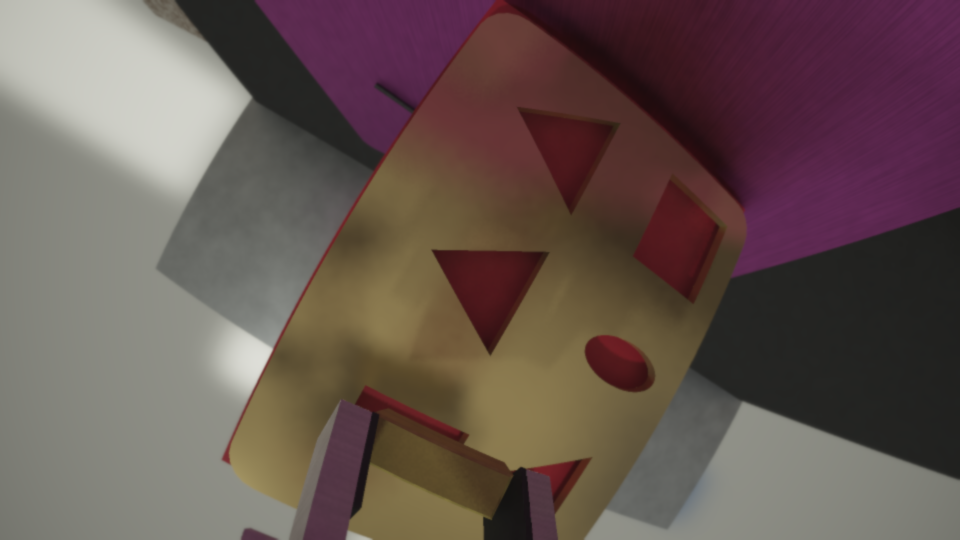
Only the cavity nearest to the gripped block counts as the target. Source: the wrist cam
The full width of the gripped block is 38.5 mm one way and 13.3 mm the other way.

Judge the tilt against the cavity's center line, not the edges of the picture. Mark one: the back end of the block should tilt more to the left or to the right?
right
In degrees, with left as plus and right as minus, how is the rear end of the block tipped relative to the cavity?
+7°
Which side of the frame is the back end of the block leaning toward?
Left
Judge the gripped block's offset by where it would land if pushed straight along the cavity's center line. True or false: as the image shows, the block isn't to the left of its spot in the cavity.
True
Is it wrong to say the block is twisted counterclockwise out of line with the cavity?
No
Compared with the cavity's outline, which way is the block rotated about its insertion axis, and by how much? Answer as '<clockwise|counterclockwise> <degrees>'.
counterclockwise 3
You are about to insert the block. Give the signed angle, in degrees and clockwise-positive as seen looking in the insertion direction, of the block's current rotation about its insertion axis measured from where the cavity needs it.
-3°
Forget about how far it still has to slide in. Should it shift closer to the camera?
No
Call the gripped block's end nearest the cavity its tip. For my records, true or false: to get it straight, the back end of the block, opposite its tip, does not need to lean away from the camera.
False
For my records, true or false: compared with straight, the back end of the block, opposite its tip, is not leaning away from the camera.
True
